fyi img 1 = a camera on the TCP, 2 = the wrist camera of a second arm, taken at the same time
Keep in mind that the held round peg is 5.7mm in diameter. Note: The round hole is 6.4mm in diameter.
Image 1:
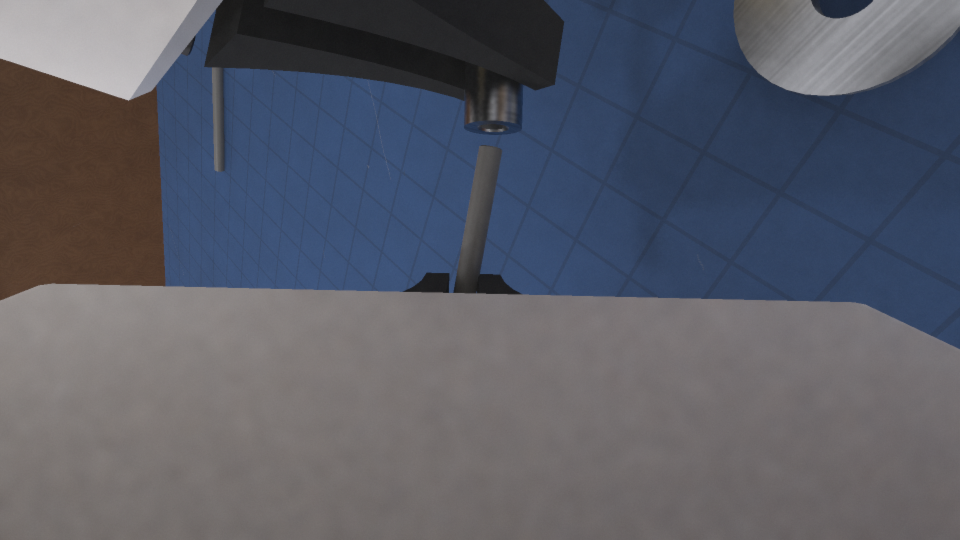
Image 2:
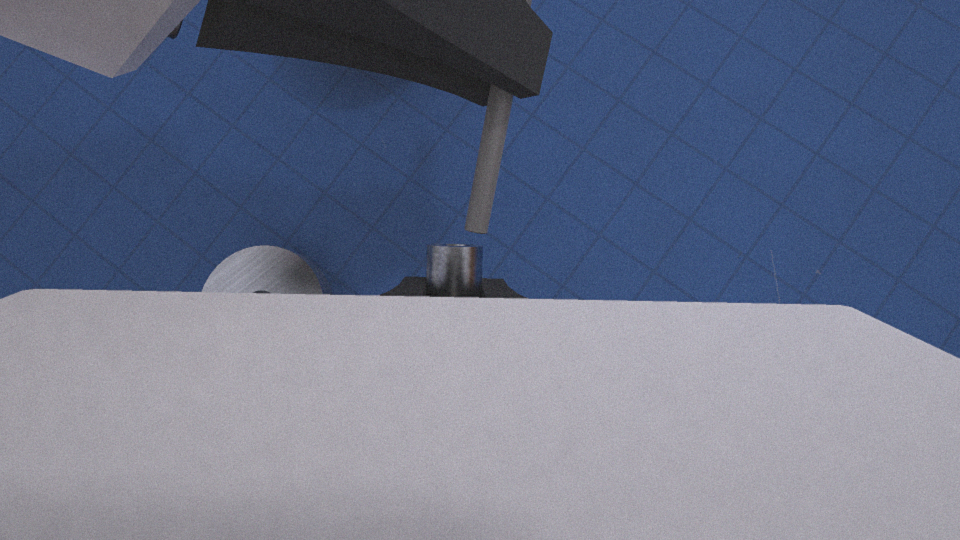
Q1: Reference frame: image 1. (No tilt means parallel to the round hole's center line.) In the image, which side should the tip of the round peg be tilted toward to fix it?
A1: Left
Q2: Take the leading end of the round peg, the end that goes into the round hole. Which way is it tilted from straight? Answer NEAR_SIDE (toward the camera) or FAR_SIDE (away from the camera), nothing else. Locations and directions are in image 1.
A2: NEAR_SIDE
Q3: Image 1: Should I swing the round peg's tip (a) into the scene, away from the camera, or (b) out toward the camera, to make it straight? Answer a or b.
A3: a
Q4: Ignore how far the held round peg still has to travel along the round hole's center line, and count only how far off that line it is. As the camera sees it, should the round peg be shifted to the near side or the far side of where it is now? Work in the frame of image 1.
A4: the near side
